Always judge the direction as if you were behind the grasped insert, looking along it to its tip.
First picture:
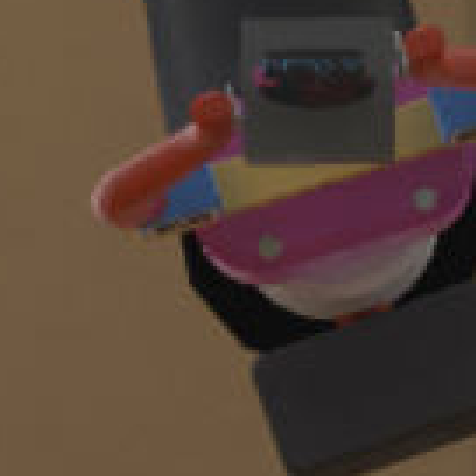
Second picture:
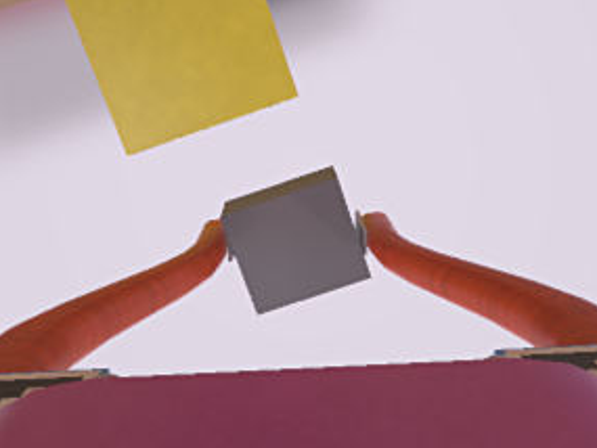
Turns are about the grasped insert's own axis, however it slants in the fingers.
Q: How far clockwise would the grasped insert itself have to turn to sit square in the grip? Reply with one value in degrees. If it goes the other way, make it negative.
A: +16
